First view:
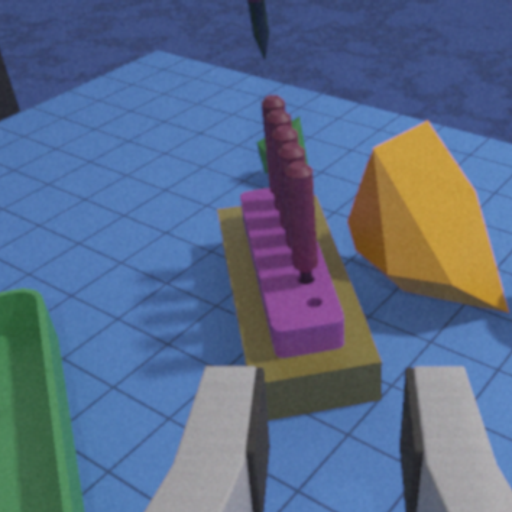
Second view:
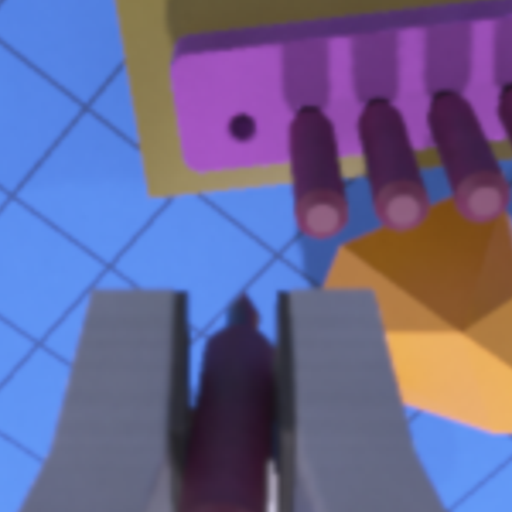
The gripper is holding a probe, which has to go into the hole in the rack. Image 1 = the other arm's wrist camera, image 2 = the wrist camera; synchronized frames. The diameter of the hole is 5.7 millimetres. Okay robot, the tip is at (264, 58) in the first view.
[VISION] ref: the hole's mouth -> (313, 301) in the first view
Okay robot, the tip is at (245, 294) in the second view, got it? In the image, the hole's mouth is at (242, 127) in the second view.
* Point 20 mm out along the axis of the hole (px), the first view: (310, 254)
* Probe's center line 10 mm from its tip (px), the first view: (259, 21)
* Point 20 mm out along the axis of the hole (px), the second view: (242, 167)
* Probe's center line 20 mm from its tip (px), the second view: (238, 366)
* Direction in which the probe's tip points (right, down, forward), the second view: [0.05, -0.43, 0.90]
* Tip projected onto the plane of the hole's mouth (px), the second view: (245, 84)
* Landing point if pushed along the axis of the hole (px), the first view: (287, 302)
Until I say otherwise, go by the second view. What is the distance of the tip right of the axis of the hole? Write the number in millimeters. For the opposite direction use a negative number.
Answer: 0.5
